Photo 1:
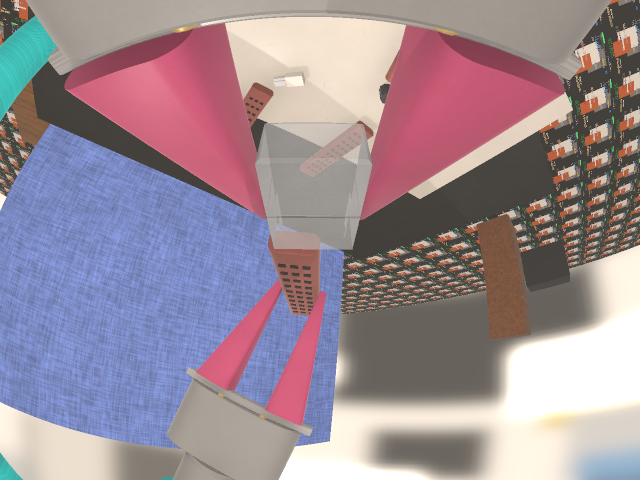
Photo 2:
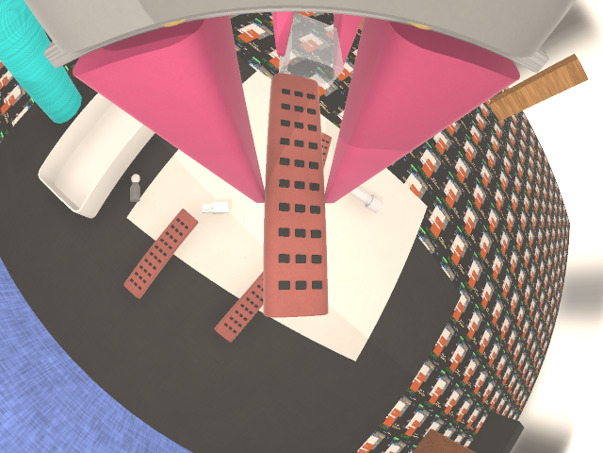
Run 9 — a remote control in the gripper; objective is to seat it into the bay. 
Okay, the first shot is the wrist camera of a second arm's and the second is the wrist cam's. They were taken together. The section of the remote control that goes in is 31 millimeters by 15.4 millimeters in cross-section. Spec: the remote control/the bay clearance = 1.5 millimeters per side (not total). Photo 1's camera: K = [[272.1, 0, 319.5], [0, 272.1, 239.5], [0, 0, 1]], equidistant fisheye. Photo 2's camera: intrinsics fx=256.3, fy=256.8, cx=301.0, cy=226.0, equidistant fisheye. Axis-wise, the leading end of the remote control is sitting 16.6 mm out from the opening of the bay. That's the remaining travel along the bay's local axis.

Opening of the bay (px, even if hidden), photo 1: [313, 229]
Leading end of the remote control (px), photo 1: [293, 242]
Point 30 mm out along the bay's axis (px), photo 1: [313, 256]
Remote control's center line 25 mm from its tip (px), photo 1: [296, 261]
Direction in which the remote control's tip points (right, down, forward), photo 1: [0.00, -0.51, -0.86]
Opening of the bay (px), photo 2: [311, 70]
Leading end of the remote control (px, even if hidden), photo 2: [294, 83]
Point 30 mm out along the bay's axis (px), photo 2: [312, 100]
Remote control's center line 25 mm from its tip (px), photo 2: [294, 111]
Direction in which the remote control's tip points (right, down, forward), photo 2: [-0.01, -0.97, 0.23]
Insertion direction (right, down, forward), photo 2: [0.00, -0.97, 0.26]
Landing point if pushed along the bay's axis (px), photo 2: [295, 67]
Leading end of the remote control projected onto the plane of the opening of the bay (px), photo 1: [292, 226]
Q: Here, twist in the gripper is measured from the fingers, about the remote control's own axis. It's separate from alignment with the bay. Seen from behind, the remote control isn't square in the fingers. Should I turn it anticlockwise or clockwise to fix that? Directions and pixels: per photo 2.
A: anticlockwise
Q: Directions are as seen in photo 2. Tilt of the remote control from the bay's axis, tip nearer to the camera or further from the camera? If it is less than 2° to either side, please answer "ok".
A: ok
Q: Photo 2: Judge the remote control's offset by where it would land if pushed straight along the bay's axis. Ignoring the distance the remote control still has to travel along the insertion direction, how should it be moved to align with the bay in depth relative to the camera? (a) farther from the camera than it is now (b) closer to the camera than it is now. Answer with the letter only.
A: a
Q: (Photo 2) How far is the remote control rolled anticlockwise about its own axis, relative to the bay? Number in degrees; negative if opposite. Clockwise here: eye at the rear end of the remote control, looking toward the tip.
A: 6
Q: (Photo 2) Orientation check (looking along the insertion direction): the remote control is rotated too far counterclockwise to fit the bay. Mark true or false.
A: True
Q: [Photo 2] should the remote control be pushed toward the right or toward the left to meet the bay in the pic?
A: toward the right
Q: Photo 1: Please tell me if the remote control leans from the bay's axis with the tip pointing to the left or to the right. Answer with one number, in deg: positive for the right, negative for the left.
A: -1
